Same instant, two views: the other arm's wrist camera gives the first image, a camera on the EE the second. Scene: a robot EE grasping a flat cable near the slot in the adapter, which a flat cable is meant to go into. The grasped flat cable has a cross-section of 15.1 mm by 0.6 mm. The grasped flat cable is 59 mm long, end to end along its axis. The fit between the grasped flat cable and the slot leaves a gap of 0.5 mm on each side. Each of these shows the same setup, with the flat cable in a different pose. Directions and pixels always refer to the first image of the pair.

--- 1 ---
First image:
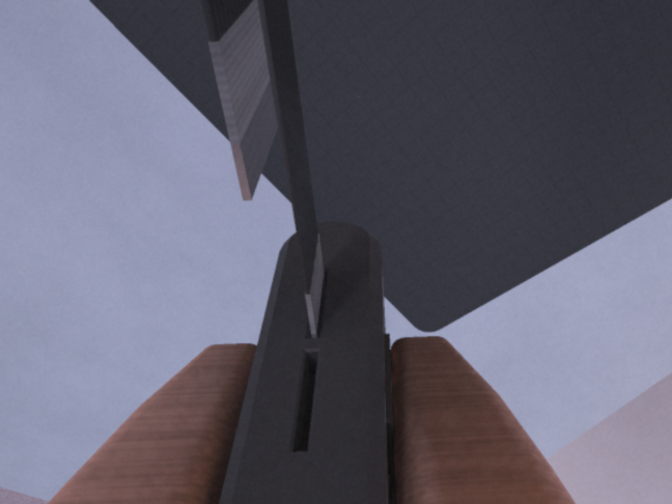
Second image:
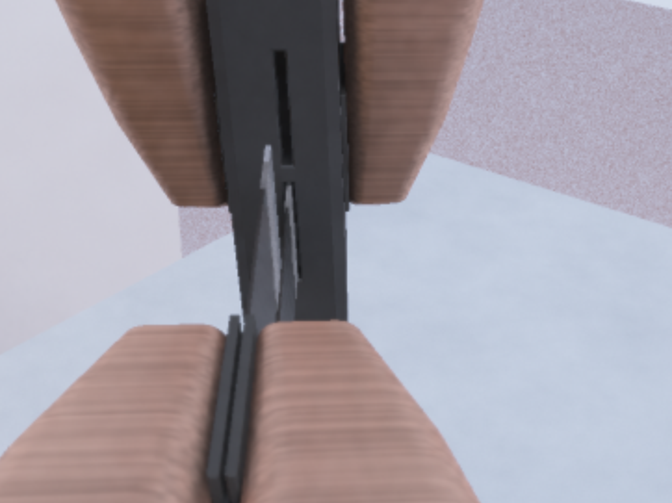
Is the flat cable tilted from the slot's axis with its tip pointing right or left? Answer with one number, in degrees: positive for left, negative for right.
0.0

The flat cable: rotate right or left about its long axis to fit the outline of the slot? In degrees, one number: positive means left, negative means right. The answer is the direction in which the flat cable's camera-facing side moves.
0.0

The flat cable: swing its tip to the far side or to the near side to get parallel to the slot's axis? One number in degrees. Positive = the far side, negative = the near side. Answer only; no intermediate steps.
0.0
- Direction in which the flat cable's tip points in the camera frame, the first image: [-0.01, 0.74, 0.67]

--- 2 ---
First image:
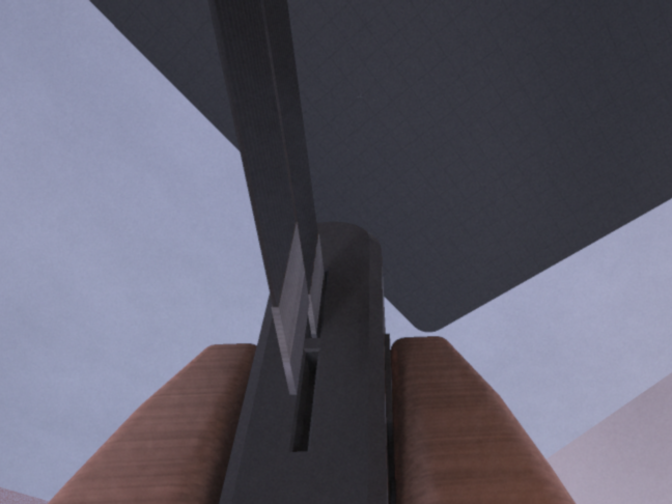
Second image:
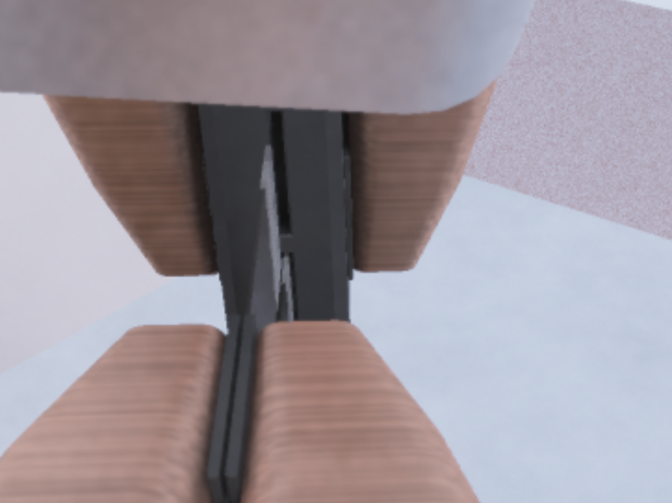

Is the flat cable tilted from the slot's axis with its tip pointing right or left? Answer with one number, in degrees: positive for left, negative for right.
0.0

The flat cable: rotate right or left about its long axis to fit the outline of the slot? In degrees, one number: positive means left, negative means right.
0.0

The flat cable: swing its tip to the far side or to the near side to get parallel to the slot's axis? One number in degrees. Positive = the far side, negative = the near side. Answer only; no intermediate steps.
0.0
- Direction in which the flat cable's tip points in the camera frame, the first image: [-0.01, 0.74, 0.67]

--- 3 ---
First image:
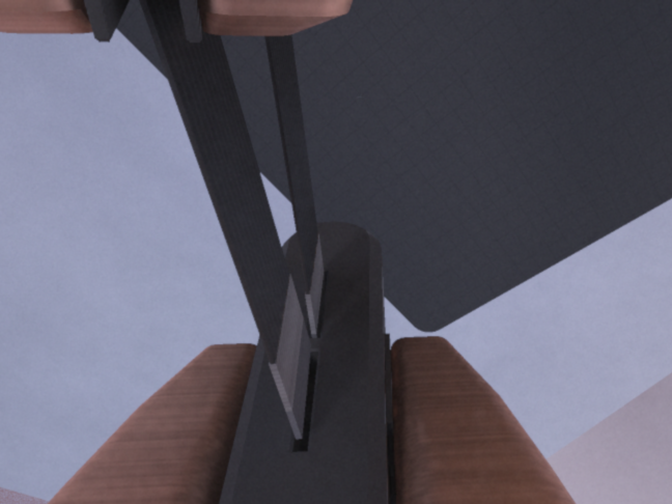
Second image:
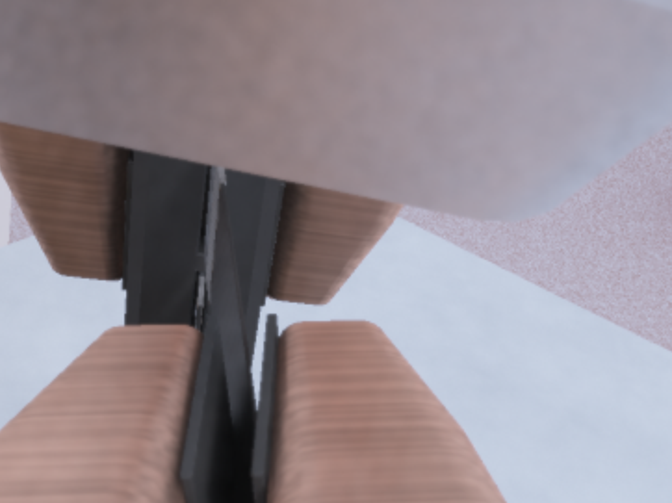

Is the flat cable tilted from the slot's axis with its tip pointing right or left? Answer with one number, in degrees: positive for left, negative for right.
-5.2

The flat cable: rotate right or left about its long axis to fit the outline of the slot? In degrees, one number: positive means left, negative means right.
+1.2
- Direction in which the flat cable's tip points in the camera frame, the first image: [0.09, 0.74, 0.67]
